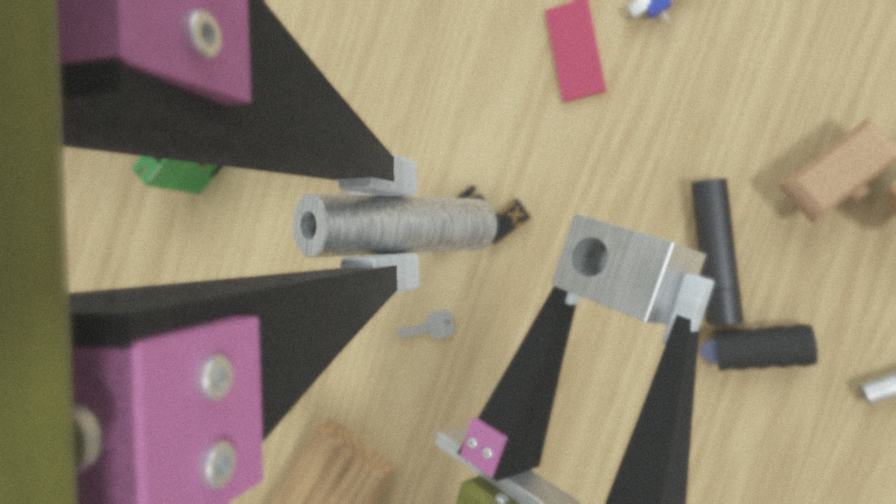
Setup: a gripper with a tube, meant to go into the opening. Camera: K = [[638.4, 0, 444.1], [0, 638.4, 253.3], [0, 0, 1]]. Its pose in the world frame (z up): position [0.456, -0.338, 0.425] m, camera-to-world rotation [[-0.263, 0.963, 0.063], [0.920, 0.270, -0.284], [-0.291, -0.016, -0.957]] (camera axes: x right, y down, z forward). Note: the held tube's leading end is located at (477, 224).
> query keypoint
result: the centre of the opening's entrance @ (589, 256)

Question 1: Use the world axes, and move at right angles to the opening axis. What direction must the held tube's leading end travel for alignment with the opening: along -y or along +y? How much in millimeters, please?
-y, 3 mm
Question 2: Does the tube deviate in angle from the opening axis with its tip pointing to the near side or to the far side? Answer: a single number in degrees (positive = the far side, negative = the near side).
-3
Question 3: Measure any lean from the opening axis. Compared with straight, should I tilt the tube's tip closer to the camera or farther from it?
Farther from the camera.
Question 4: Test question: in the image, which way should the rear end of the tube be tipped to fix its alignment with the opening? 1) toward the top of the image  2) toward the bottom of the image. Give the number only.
1
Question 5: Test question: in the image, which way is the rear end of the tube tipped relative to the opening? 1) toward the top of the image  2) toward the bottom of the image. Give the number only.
2
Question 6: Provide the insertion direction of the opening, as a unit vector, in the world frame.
[0.00, 0.42, -0.91]
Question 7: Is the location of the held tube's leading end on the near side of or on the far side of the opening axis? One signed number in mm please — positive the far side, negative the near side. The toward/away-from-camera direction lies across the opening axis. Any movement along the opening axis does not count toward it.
-3
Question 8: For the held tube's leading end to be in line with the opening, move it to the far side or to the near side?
far side
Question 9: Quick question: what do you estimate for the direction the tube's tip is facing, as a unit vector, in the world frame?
[-0.18, 0.45, -0.87]
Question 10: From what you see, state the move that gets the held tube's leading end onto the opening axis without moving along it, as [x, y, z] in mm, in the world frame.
[0.9, -2.5, -1.2]
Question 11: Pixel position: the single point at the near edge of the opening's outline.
(607, 261)
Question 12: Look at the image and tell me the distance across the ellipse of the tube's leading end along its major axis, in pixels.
51 px
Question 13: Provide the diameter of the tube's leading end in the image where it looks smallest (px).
37 px
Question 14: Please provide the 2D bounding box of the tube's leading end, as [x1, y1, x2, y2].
[459, 199, 496, 249]
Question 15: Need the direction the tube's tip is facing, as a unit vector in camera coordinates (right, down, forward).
[0.72, -0.04, 0.70]
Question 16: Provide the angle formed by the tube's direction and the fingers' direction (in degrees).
28°
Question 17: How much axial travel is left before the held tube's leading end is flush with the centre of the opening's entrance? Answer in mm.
66 mm
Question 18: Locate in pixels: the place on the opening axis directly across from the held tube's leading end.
(468, 225)
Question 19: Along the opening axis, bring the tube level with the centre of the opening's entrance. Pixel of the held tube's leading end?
(597, 256)
